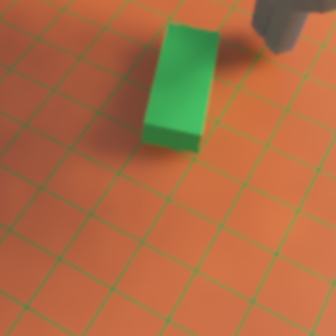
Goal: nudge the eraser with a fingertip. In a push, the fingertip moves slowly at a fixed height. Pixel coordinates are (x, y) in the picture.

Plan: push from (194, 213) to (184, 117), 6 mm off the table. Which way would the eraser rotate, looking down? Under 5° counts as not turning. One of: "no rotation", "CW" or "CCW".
no rotation
